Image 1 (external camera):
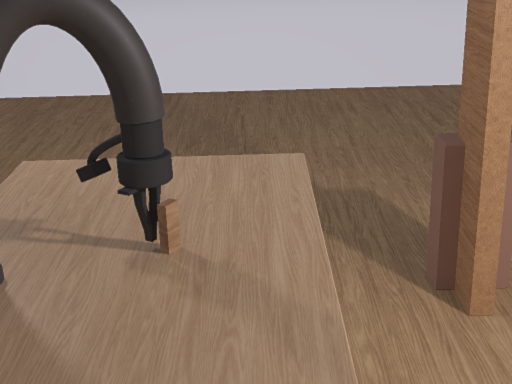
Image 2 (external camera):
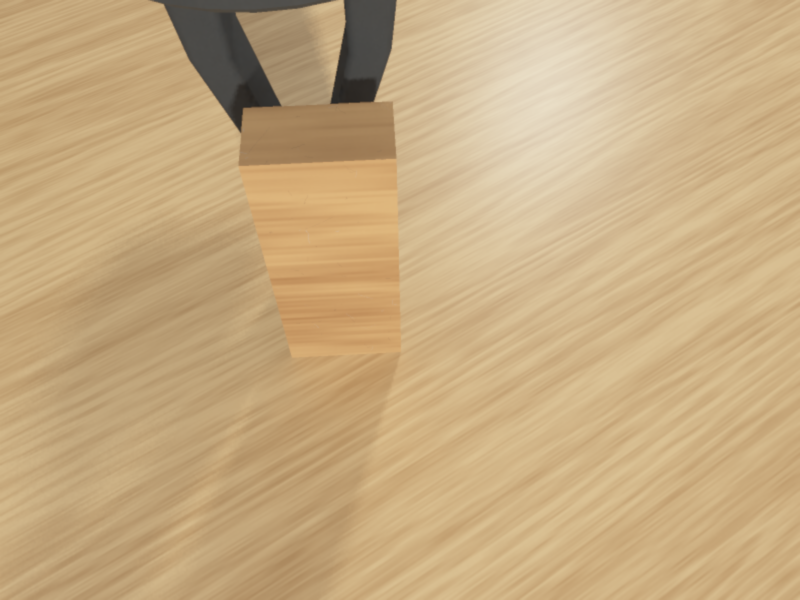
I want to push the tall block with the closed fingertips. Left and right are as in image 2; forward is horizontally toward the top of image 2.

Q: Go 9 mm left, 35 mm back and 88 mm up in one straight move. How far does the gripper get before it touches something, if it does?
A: About 48 mm
